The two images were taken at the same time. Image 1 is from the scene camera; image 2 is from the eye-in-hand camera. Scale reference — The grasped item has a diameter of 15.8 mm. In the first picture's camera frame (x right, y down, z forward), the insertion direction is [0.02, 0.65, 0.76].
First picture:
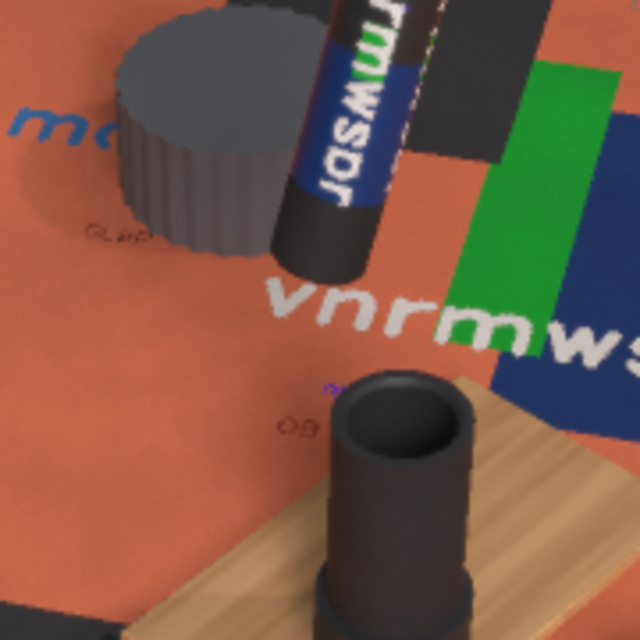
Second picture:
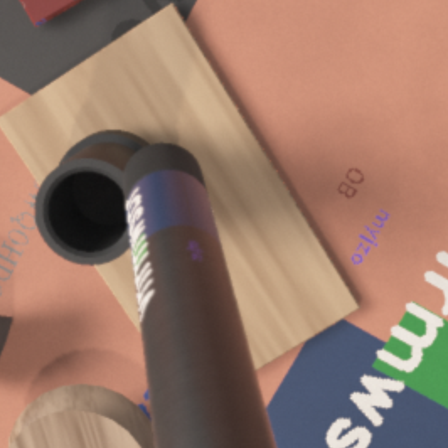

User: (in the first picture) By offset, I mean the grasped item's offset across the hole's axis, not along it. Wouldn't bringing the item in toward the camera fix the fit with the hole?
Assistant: Yes

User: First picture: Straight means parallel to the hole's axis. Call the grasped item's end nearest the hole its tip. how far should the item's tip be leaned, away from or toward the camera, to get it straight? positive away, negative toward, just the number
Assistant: +13°

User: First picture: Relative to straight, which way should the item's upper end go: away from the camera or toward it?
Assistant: Its upper end should go toward the camera.

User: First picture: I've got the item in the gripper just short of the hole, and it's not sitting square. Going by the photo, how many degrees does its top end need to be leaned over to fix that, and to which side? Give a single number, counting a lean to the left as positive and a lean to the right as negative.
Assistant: 13°
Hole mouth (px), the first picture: (402, 417)
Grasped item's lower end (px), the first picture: (316, 263)
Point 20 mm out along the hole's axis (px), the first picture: (407, 320)
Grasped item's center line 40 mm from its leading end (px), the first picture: (382, 28)
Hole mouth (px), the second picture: (88, 212)
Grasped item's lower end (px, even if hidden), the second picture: (162, 178)
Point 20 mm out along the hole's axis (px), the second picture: (75, 227)
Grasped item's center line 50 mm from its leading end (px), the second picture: (186, 302)
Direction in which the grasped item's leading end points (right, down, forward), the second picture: [-0.15, -0.54, 0.83]
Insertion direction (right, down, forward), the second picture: [-0.02, -0.28, 0.96]
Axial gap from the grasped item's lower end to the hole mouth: 20 mm
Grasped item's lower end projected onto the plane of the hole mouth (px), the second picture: (168, 167)
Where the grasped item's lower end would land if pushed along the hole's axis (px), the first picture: (314, 358)

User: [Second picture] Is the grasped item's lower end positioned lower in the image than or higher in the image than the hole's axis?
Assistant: Higher

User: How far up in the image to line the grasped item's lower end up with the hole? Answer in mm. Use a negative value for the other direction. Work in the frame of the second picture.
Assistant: -10
